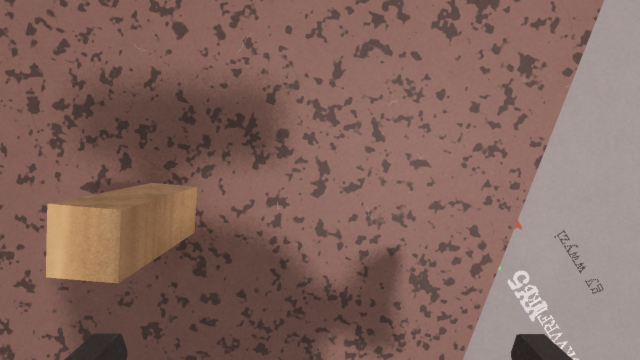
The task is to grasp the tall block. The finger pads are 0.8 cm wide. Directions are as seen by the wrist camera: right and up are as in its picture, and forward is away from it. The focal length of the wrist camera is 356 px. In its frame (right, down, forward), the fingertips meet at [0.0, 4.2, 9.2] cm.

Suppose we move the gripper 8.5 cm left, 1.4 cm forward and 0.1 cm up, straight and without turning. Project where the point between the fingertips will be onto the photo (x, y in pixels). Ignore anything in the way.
[35, 319]

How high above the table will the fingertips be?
6.5 cm

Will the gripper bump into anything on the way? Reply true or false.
false
